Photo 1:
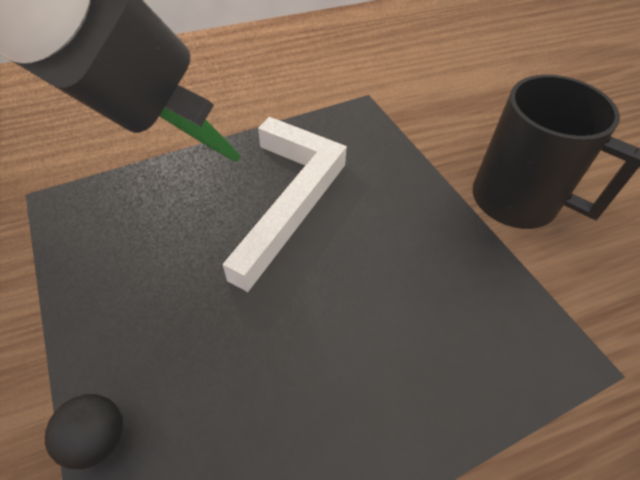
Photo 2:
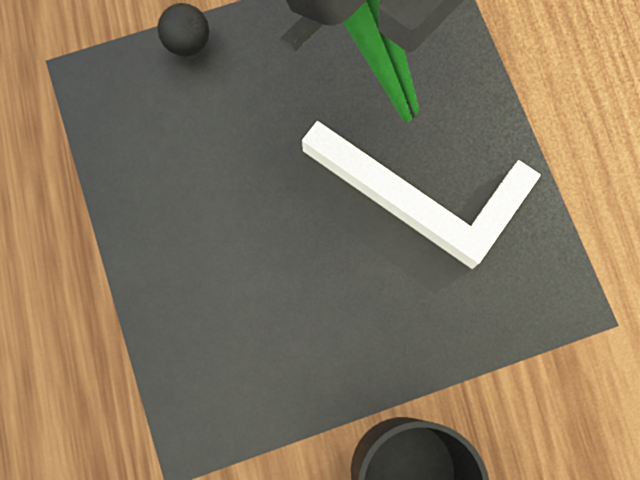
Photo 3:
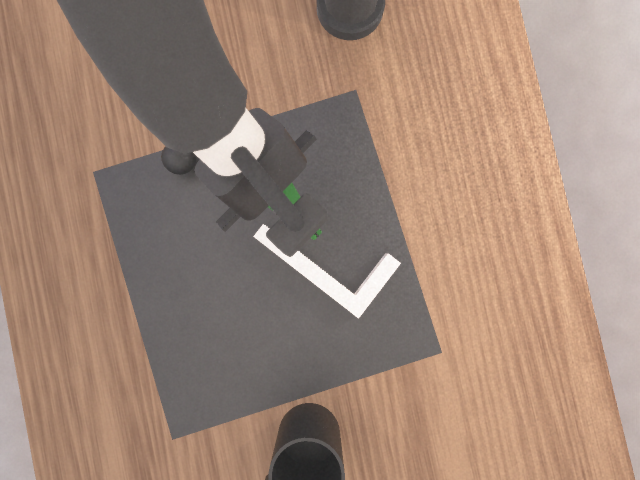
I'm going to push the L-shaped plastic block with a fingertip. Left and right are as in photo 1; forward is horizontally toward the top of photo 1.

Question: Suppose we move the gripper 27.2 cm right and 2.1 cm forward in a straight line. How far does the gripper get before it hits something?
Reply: About 20.8 cm
